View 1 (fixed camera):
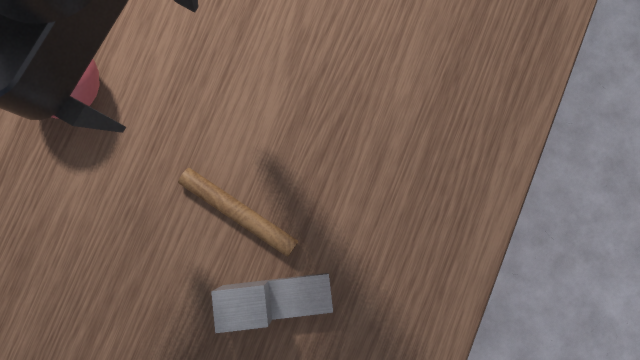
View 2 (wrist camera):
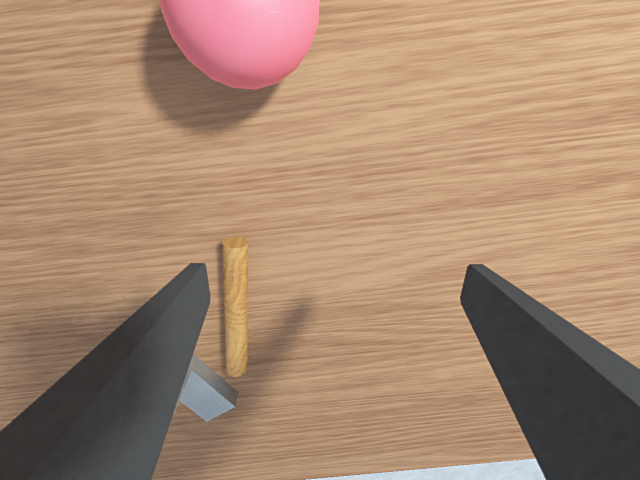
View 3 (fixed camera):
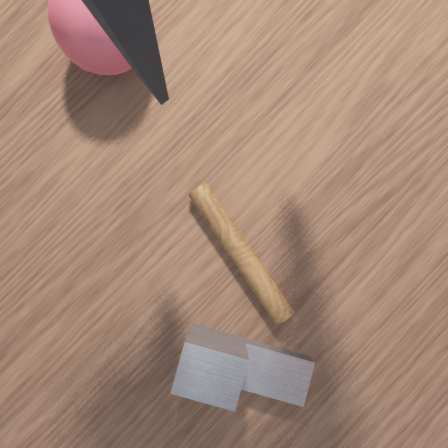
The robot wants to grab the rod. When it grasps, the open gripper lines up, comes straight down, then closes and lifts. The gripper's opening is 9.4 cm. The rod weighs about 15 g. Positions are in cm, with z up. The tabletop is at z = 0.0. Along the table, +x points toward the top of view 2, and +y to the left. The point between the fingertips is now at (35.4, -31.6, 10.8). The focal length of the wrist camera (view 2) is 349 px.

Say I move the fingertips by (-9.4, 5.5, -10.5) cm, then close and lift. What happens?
It's held firmly, and lifts cleanly.
